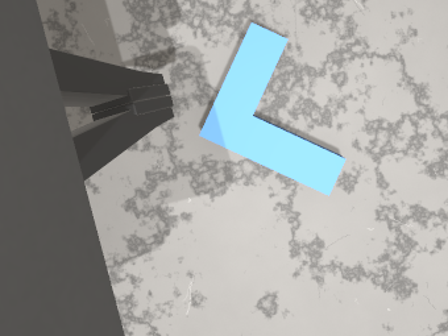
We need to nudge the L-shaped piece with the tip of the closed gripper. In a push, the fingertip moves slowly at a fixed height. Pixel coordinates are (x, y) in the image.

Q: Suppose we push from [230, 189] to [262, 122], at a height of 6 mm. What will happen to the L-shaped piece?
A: It slides along with almost no turn.
